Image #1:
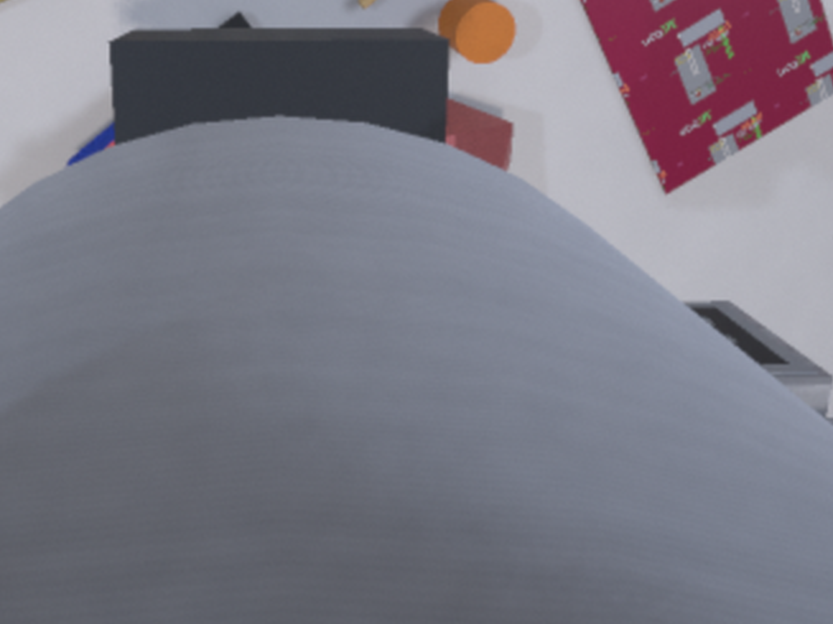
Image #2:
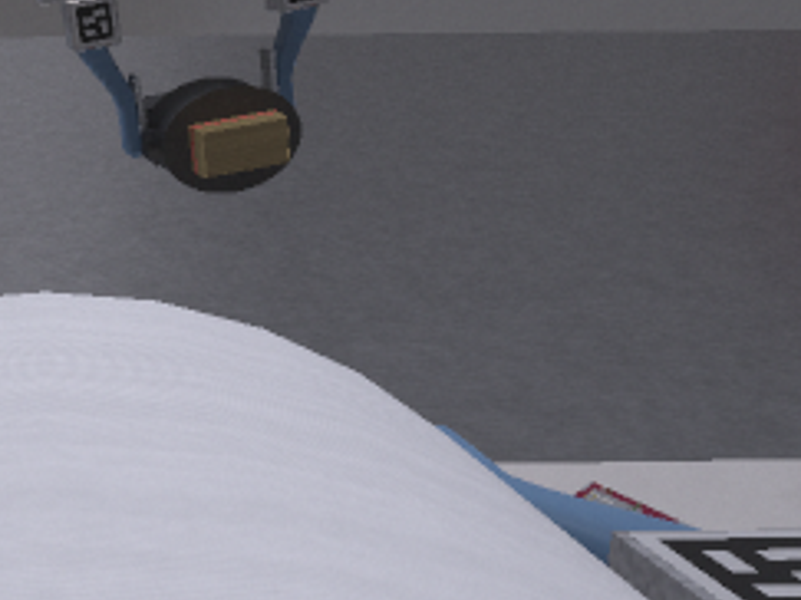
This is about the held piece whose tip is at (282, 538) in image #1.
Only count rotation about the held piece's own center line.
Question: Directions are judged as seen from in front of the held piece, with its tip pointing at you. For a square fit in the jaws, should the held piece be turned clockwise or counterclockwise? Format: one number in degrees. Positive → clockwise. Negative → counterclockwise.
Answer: -0.7
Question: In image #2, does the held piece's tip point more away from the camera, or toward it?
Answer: Toward
